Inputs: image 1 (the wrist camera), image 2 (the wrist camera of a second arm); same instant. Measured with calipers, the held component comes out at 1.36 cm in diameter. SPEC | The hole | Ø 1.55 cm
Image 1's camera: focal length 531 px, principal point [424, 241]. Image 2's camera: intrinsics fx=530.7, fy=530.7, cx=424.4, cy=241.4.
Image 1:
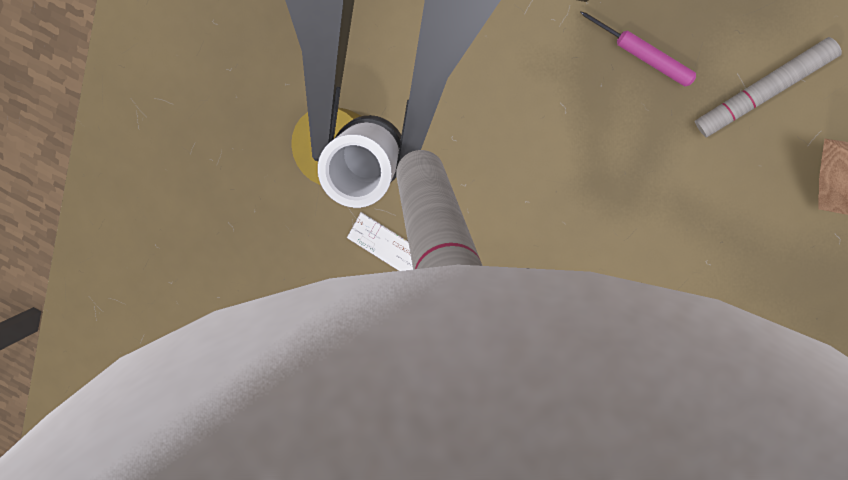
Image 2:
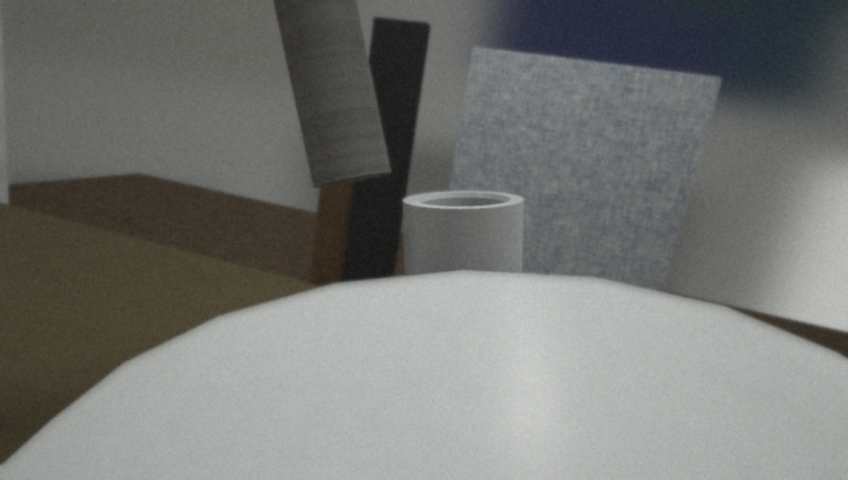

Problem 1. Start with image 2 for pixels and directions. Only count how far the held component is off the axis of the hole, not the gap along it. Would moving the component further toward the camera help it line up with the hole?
No
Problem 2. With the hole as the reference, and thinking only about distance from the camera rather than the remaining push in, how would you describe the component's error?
Closer to the camera than the target
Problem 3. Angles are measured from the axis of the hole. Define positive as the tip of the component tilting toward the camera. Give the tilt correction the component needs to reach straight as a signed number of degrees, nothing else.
-9
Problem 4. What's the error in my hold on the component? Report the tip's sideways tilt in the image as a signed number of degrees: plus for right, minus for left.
10°
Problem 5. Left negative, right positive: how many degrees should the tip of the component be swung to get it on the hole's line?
-10°
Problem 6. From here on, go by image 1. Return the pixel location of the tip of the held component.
[420, 172]
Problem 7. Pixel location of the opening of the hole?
[354, 172]
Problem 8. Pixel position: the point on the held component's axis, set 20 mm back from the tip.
[428, 203]
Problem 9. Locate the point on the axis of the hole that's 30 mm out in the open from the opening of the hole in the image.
[333, 199]
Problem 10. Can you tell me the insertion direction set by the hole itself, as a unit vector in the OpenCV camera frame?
[0.05, -0.35, 0.94]
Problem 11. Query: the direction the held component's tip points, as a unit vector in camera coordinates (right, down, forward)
[-0.11, -0.49, 0.86]
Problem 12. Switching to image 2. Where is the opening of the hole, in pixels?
[462, 198]
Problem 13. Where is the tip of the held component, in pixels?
[352, 180]
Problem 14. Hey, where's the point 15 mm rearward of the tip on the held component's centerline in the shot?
[334, 93]
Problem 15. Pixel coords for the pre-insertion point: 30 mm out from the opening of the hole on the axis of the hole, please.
[462, 21]
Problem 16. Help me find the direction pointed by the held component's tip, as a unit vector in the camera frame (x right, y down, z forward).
[0.19, 0.98, 0.08]
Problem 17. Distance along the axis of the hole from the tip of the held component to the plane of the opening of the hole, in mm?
4.1 mm
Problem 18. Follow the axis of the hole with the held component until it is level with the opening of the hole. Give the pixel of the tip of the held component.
[353, 203]
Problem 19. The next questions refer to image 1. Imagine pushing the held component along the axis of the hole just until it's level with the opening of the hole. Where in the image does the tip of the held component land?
[421, 169]
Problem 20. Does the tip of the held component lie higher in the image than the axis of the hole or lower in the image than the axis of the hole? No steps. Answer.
higher
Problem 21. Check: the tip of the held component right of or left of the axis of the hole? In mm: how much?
19.5 mm right
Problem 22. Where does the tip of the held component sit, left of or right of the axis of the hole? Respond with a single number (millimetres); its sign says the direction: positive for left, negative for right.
-19.5
